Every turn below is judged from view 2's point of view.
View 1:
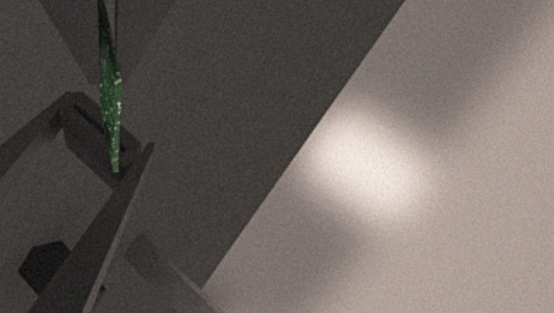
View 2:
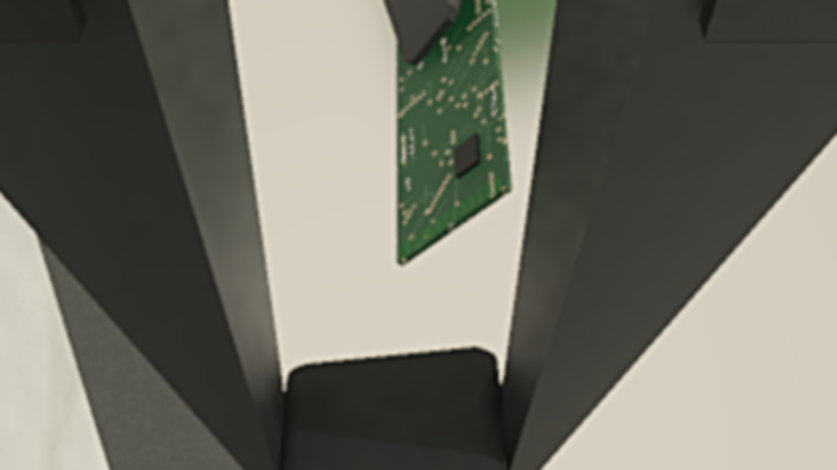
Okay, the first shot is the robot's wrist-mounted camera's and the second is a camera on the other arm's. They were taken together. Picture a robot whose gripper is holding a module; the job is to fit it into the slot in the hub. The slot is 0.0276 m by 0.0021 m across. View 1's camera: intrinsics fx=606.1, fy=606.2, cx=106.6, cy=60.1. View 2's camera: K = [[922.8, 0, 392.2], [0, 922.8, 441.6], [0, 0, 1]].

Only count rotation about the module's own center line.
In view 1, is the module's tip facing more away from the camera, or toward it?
Away
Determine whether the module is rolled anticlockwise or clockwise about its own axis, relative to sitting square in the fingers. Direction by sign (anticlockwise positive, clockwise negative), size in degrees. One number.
-9.9
